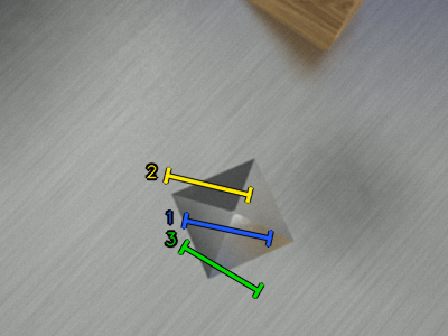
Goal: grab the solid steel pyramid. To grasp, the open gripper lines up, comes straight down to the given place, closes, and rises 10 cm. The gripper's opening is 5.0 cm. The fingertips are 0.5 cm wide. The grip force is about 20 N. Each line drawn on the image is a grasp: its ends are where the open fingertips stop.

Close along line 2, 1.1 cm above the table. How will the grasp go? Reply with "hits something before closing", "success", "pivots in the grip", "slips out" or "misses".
hits something before closing
